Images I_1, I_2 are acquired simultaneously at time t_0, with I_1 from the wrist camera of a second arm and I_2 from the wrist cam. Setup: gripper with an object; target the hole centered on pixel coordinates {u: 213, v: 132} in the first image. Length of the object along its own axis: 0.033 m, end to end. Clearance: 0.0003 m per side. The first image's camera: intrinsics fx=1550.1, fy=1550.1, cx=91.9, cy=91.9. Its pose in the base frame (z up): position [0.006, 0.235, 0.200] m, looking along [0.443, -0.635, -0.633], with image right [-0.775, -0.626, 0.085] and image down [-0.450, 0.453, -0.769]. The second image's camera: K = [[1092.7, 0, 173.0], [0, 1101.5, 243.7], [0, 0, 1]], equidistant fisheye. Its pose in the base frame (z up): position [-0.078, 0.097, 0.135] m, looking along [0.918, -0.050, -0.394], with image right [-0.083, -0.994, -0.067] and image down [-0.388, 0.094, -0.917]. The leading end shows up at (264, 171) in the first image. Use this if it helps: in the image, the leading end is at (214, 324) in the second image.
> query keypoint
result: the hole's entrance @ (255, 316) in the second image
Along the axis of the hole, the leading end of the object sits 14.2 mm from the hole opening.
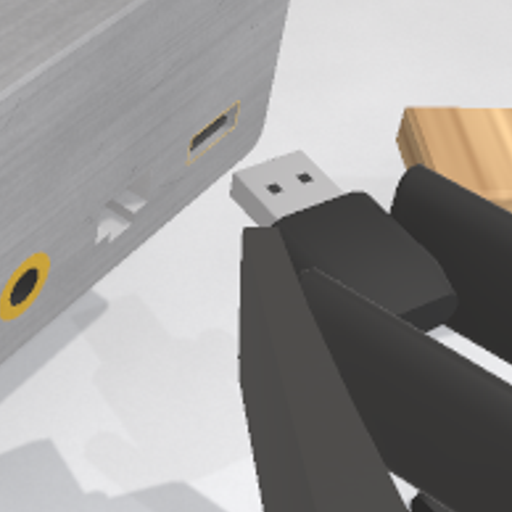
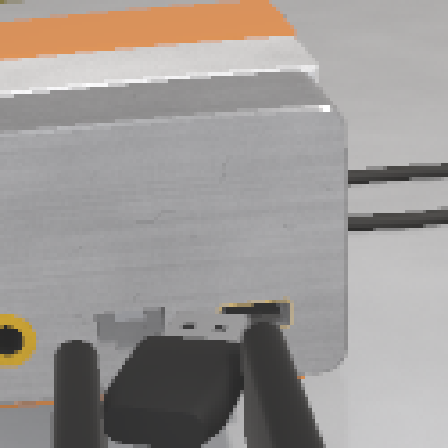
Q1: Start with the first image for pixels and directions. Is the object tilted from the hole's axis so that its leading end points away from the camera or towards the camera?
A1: Away
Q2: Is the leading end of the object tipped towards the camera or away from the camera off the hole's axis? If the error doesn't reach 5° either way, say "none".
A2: Away
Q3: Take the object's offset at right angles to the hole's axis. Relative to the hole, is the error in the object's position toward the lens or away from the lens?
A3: Toward the lens
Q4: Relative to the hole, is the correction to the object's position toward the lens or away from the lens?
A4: Away from the lens
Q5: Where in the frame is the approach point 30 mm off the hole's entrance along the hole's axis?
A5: (380, 227)
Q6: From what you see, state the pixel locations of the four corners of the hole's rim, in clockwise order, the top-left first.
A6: (191, 139), (239, 101), (234, 125), (187, 164)
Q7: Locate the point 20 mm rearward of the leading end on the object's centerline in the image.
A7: (349, 258)
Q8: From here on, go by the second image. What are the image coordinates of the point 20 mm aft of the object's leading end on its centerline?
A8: (180, 382)
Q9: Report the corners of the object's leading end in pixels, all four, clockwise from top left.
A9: (178, 309), (249, 314), (250, 339), (180, 334)
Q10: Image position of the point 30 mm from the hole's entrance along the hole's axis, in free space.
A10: (283, 403)
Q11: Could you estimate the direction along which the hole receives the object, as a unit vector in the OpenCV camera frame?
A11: [-0.08, -0.39, 0.92]
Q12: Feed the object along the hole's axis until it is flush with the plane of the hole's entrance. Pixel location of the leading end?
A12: (204, 287)
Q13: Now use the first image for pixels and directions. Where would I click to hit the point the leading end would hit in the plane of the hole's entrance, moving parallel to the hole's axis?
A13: (185, 126)
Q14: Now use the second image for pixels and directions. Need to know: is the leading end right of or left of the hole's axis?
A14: Left
